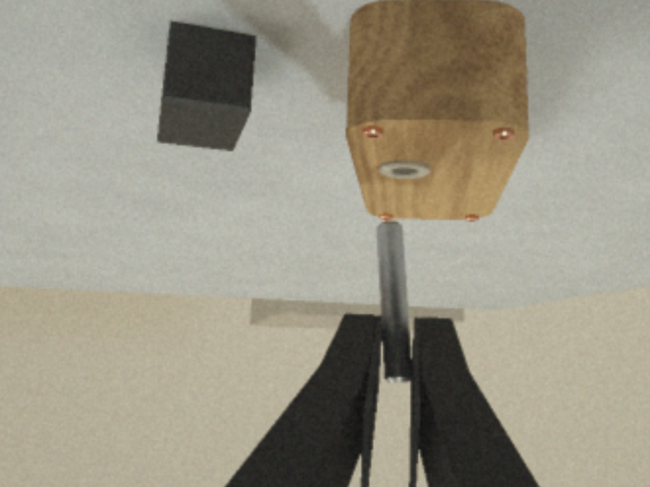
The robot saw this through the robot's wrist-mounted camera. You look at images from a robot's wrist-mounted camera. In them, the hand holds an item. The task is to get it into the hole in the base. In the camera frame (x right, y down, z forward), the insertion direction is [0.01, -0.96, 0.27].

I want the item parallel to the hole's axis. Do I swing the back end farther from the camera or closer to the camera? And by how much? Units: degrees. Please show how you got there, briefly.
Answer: If it were straight, the item would be seen about 78° from end-on
It's seen about 74° from end-on
Its back end leans 78 - 74 = 4° closer to the camera, so its leading end points farther from the camera
Answer: farther, 4°

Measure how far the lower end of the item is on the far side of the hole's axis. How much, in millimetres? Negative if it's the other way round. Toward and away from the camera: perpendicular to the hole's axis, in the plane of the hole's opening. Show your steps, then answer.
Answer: Leading end at (389, 223), hole at (404, 172)
Gap along the axis ≈ 12.5 mm
Pushed straight in, it lands at (390, 167)
Its miss has a component of 4.8 px closer to the camera
Scale that way ≈ 1.28 px/mm
Offset = 4.8 / 1.28 = 3.8 mm
Answer: -3.8

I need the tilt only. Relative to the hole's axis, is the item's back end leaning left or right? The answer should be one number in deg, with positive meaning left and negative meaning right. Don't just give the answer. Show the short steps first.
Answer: Leading end at (389, 223)
30 mm back along its center line: (398, 369)
If it were straight, that would be at (386, 369)
The difference has a component of 12.1 px right
At about 5.01 px/mm, that's 12.1 / 5.01 = 2.4 mm
Its back end leans asin(2.4 / 30) = 5° that way, so its leading end points left
Answer: -5

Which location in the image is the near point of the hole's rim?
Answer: (404, 168)

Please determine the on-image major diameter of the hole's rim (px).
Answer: 27 px

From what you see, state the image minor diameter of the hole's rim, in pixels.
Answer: 7 px

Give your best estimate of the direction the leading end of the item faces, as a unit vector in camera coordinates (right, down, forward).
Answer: [-0.07, -0.94, 0.32]
